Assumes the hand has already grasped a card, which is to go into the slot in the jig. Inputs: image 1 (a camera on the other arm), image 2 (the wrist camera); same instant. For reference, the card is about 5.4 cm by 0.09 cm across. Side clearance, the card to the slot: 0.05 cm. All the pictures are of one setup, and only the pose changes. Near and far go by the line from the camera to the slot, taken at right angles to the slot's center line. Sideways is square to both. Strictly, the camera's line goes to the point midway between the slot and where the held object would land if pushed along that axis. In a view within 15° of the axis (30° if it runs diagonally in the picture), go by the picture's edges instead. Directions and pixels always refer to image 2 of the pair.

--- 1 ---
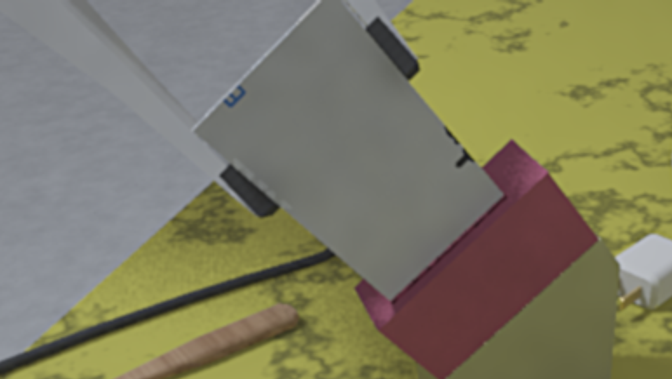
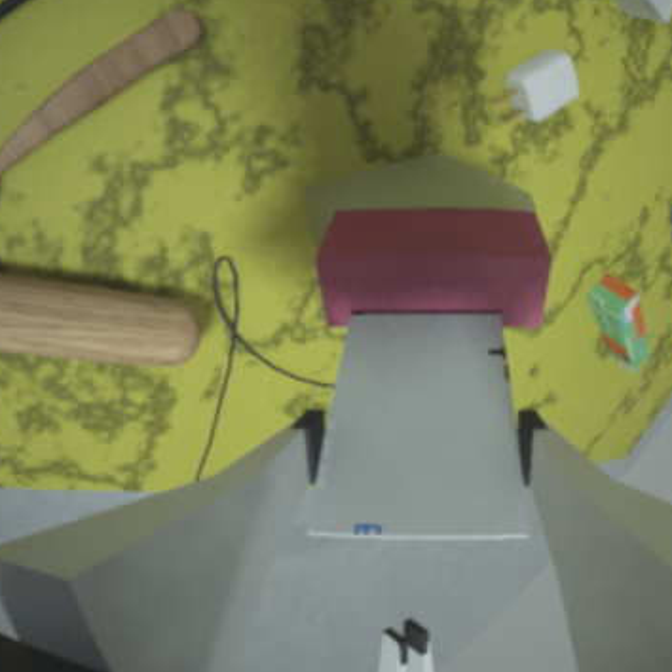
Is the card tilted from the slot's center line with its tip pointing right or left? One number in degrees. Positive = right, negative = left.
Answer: 0.0

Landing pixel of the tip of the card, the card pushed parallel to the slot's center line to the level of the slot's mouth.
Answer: (425, 312)

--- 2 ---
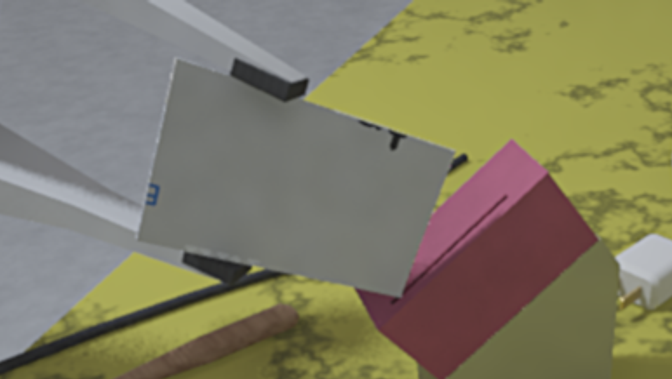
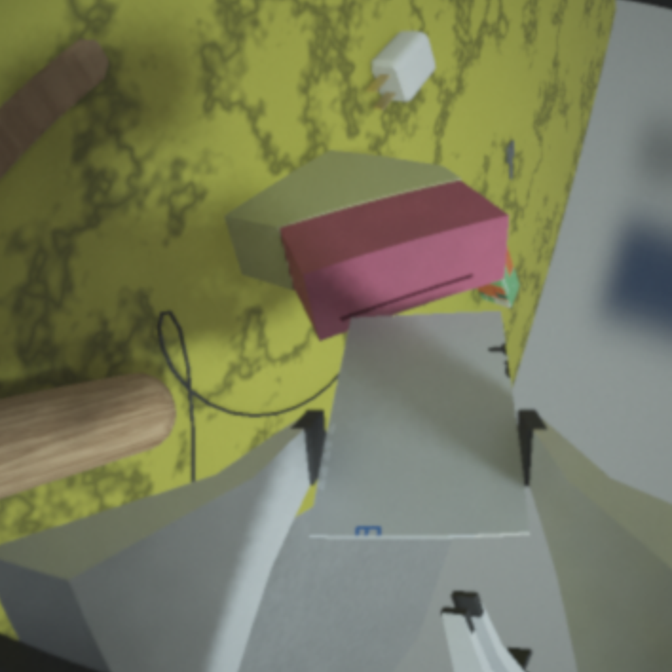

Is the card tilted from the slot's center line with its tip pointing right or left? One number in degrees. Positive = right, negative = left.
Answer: 23.5

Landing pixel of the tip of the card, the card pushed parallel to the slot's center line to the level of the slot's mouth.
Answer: (410, 295)

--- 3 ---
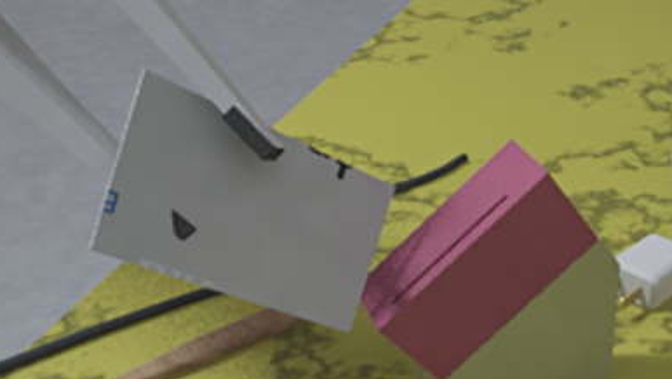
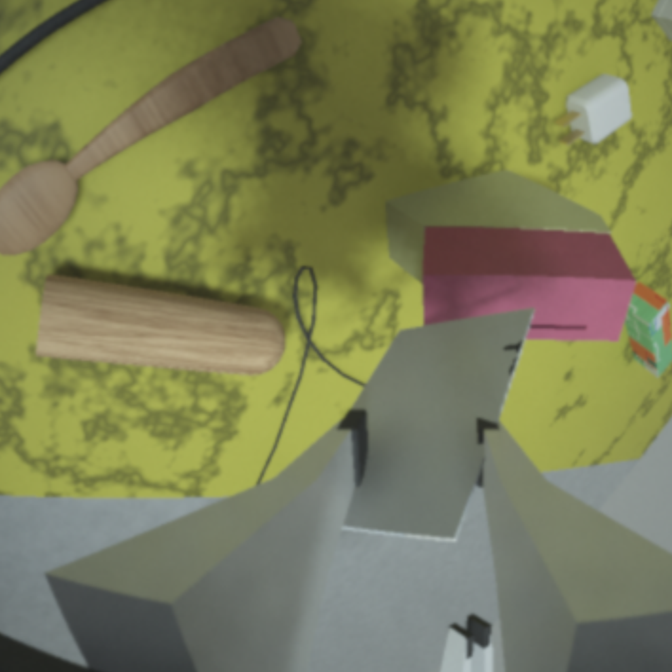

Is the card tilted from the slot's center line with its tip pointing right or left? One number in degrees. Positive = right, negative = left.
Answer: 18.6

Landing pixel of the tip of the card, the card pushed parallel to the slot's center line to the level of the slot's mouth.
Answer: (461, 302)

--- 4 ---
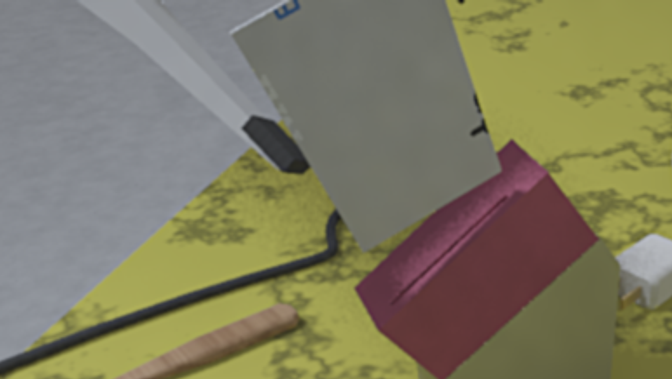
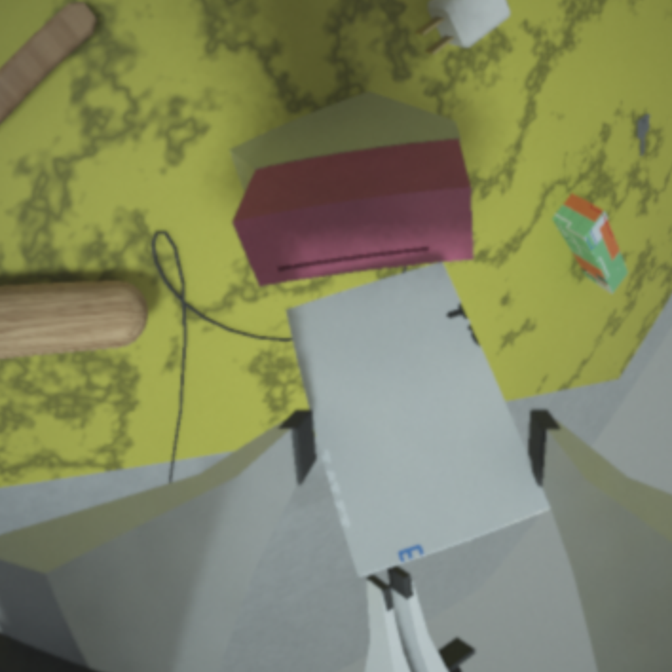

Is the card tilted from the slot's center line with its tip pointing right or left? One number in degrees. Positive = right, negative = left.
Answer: -17.5

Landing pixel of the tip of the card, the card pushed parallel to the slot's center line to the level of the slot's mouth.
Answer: (366, 256)
